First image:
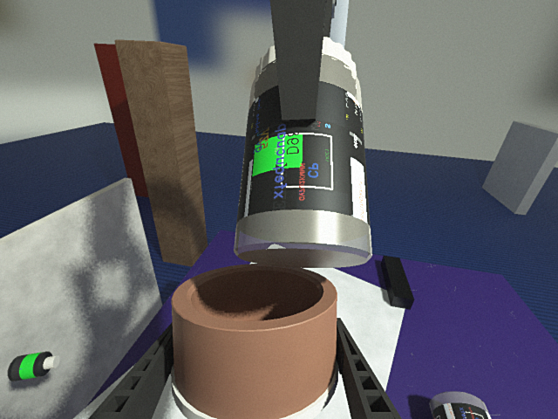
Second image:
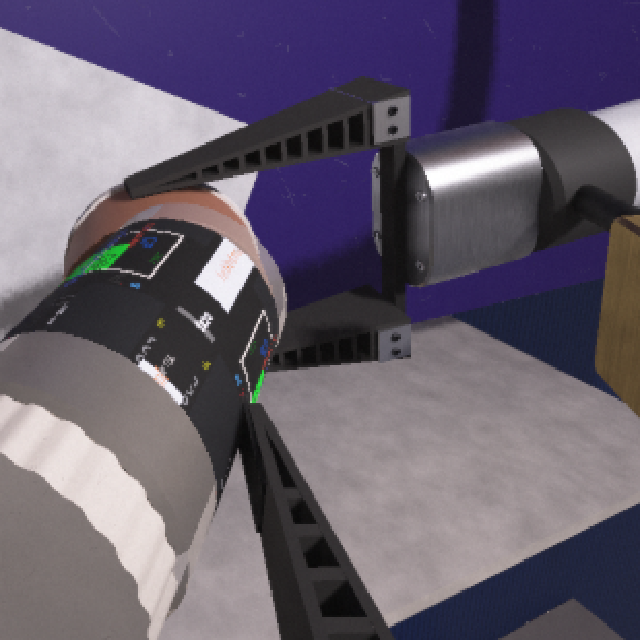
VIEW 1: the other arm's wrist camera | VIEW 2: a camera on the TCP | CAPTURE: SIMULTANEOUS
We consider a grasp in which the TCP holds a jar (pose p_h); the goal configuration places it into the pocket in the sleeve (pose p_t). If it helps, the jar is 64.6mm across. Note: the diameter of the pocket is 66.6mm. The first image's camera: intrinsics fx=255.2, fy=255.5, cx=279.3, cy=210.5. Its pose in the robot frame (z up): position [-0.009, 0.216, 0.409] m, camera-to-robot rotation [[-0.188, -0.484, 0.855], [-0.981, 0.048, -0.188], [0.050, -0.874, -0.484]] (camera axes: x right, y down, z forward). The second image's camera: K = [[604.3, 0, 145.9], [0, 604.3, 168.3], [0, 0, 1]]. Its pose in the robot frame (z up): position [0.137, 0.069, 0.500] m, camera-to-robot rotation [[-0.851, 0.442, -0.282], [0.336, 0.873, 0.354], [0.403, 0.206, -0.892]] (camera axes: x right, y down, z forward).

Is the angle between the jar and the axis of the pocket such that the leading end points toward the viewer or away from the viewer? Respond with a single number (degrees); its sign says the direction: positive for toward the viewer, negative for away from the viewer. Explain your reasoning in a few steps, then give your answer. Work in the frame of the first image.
If it were straight, the jar would be seen about 74° from end-on
It's seen about 98° from end-on
Its rear end leans 98 - 74 = 24° away from the viewer, so its leading end points toward the viewer
=> 24
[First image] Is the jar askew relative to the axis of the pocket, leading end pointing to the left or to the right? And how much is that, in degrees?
Left, 3°
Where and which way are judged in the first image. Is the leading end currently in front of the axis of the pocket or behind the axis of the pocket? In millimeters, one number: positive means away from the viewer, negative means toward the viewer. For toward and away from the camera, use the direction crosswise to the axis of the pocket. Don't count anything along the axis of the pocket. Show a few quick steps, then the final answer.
The first image: leading end at [301, 260], pocket at [256, 286]
The second image: leading end at [193, 287], pocket at [165, 318]
Let g be the gap along the axis, d the offset away from the first image's camera, and s the offset to the right in the first image
s ≈ 22.5 mm
In the first image it looks 11.4 mm out along the axis: 0.93 g + 0.37 d - 0.03 s = 11.4
In the second image it looks 10.3 mm across the axis (right is positive): -1.0 d - 0.08 s = 10.3
Solving: g = 17.8 mm, d = -12.1 mm
=> -12.1
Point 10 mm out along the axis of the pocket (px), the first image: [256, 268]
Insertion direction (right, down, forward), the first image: [0.00, 1.00, 0.09]
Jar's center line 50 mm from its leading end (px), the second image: [132, 378]
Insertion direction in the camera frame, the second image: [-0.02, -0.34, 0.94]
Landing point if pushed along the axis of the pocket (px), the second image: [189, 262]
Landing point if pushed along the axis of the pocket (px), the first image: [300, 296]
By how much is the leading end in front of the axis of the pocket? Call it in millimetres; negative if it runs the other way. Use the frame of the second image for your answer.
22.9
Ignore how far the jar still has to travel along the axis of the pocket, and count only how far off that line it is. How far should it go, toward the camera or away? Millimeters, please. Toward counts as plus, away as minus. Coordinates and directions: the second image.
-22.9 mm
